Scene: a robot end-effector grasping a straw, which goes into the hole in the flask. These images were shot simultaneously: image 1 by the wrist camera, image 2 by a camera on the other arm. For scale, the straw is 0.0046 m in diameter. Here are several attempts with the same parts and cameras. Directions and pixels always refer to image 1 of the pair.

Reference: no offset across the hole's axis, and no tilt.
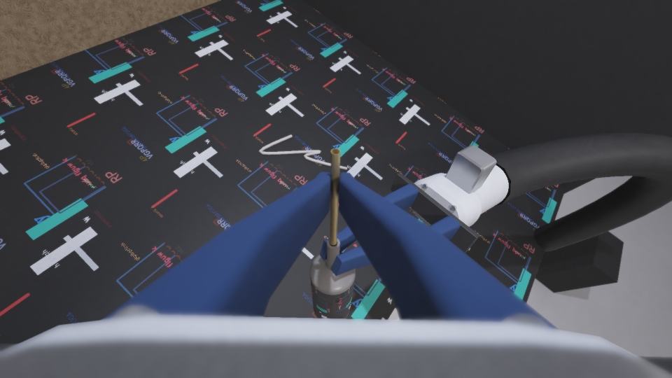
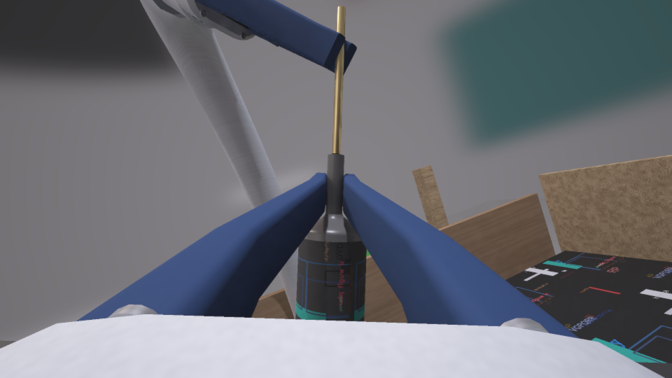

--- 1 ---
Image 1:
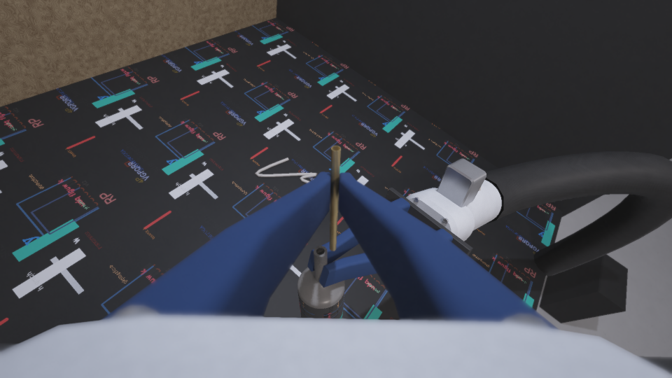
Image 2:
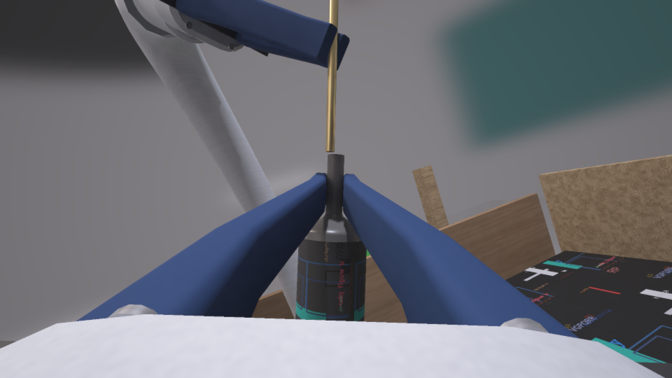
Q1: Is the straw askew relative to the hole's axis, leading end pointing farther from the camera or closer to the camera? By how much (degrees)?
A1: farther, 1°

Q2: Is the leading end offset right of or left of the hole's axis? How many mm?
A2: right, 8.2 mm
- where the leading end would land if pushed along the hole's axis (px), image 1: (332, 248)
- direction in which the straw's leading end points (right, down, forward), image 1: [-0.03, 0.75, 0.66]

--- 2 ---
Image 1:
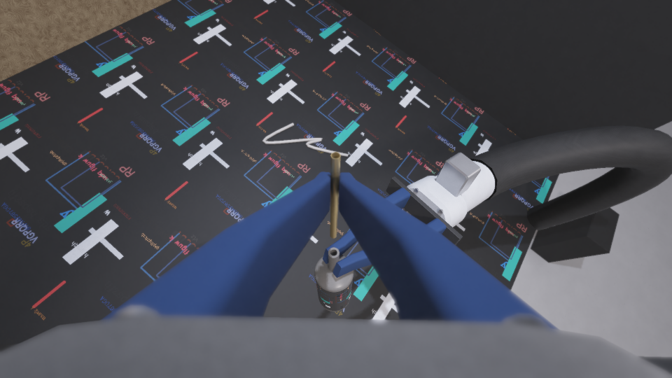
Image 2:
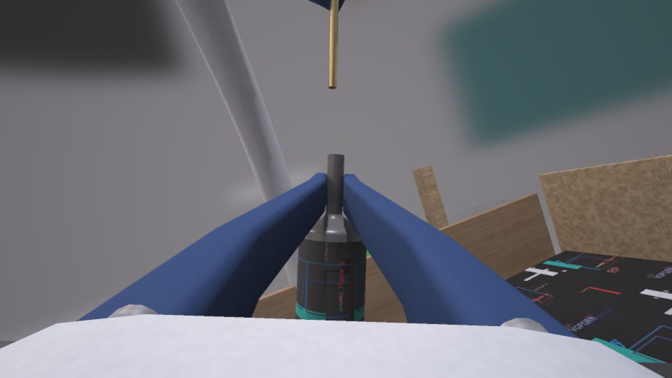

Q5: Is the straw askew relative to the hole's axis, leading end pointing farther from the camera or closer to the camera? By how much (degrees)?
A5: 0°
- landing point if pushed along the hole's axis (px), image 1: (333, 257)
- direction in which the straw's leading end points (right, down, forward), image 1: [-0.02, 0.60, 0.80]

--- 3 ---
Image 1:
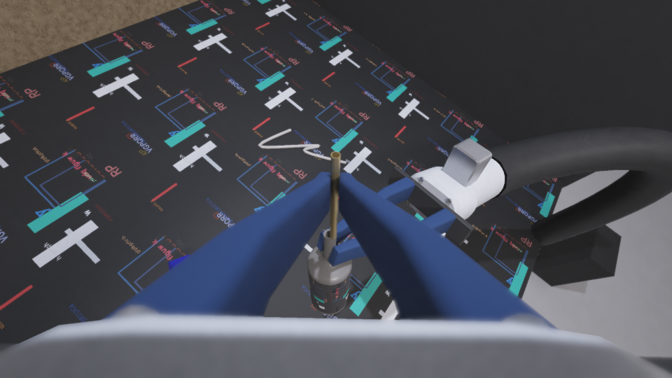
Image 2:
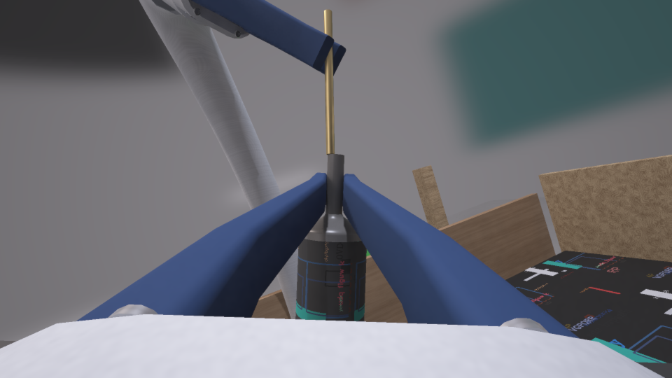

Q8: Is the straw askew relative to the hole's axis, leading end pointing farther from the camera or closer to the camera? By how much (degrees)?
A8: farther, 4°

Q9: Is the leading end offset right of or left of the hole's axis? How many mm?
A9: right, 2.3 mm
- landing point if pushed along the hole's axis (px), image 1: (333, 236)
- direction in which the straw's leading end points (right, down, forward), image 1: [-0.02, 0.62, 0.79]

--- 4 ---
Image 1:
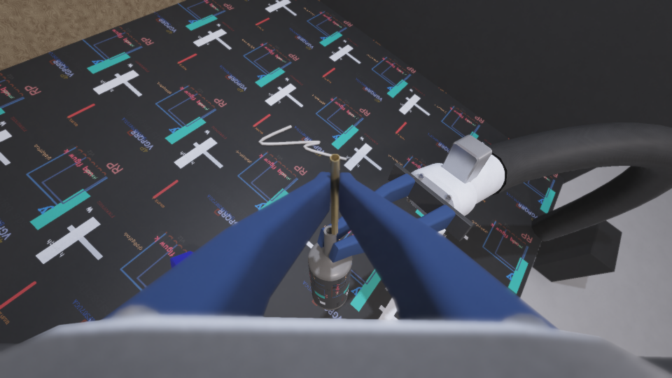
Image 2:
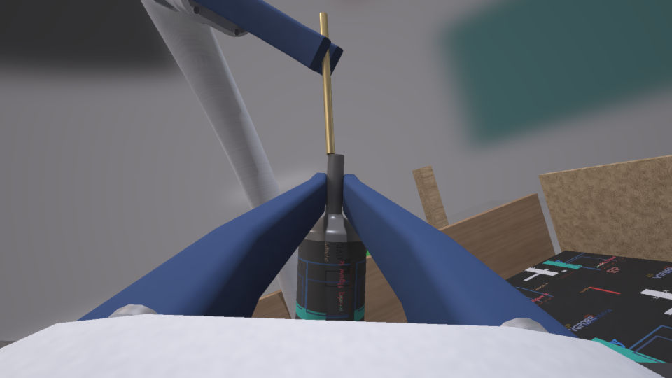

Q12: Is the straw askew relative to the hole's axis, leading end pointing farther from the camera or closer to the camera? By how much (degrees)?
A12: farther, 7°

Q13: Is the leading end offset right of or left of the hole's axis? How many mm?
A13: right, 3.1 mm
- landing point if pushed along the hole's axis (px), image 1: (334, 232)
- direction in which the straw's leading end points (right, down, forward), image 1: [-0.01, 0.56, 0.83]
